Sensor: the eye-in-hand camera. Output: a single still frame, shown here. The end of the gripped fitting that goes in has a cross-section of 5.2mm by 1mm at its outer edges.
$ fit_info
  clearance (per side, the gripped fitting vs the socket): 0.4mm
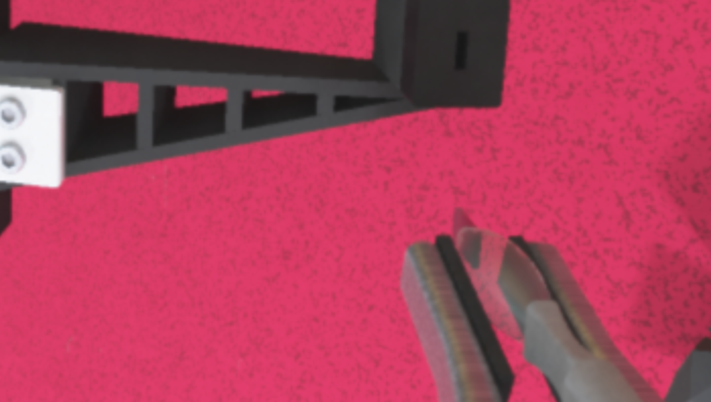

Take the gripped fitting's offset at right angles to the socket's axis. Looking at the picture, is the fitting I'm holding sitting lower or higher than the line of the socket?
lower
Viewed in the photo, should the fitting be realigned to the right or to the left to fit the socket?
Right
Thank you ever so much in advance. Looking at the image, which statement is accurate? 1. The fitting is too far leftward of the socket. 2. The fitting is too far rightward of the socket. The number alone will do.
1
